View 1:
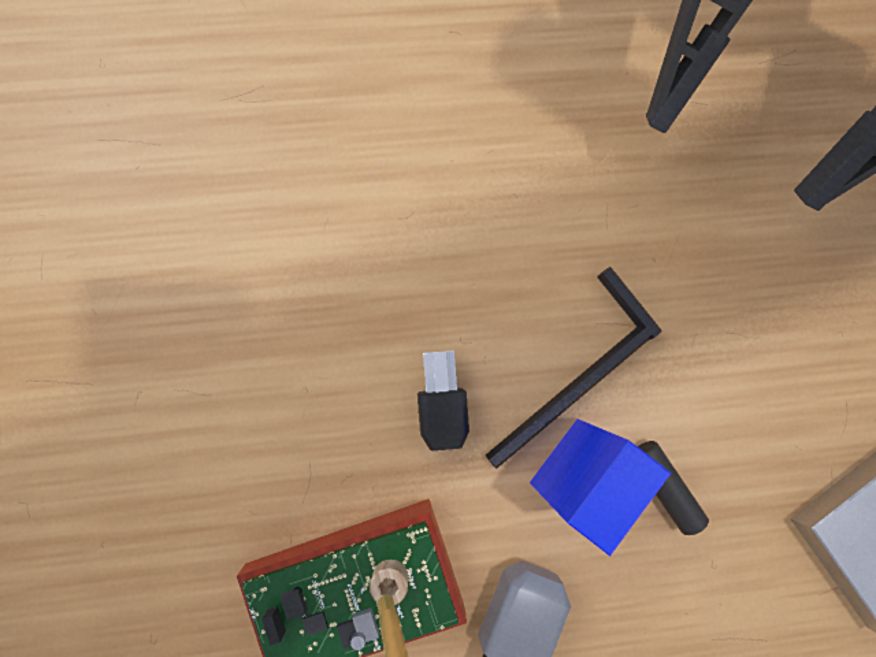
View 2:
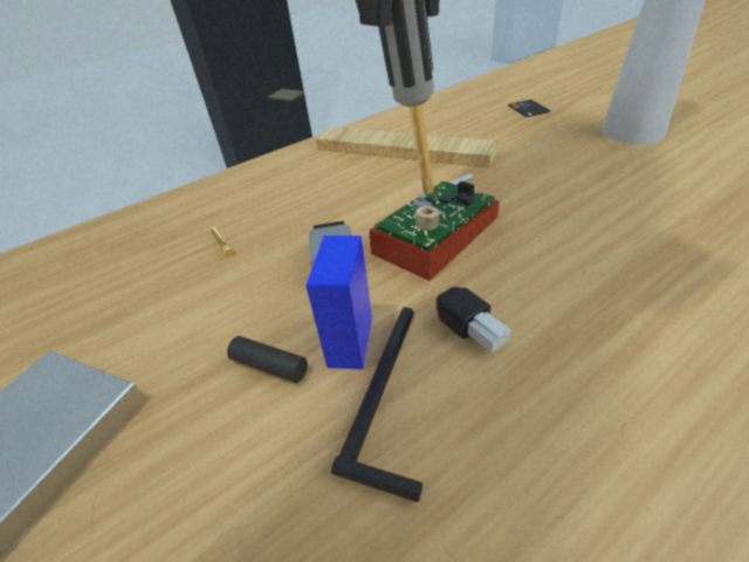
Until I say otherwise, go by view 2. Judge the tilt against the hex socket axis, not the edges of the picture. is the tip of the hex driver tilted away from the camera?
yes
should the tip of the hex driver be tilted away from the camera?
no
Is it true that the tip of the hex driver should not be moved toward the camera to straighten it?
No
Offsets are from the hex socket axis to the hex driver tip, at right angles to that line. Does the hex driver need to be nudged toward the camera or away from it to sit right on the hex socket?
Away from it
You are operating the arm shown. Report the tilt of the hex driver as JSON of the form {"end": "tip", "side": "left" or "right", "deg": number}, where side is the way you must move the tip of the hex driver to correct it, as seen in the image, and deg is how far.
{"end": "tip", "side": "left", "deg": 9.4}
